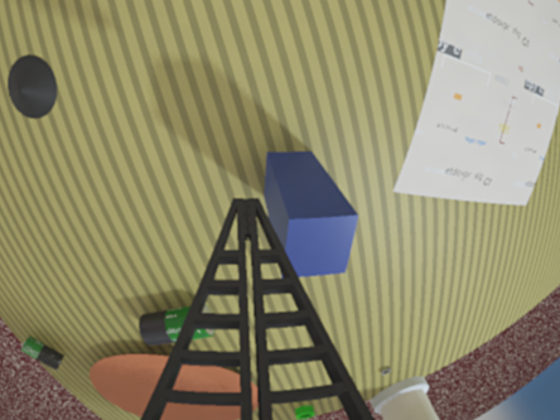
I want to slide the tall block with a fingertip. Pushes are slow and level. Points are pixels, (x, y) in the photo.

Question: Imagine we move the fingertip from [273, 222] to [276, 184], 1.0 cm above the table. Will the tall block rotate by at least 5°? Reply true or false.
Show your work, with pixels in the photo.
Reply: In the photo, it goes mostly up.
The center of mass is at [300, 204]. Projected to the push's height, it's at [290, 180].
The push's line passes left of the center of mass.
Pushing up, left of the center of mass, turns it clockwise.
Answer: true
